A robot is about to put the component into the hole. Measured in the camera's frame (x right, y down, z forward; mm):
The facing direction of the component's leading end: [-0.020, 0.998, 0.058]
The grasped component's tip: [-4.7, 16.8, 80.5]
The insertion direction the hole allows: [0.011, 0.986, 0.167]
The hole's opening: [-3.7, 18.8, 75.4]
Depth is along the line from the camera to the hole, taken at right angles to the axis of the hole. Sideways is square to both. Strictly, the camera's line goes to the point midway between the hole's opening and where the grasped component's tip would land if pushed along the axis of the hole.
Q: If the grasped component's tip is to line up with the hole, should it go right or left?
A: right
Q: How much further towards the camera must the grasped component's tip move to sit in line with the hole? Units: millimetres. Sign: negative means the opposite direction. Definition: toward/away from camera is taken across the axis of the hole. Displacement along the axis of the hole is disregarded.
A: 5
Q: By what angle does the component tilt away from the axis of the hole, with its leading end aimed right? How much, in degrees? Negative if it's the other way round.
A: -2
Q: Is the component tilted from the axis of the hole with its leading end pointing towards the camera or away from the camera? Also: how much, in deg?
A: 6 deg towards
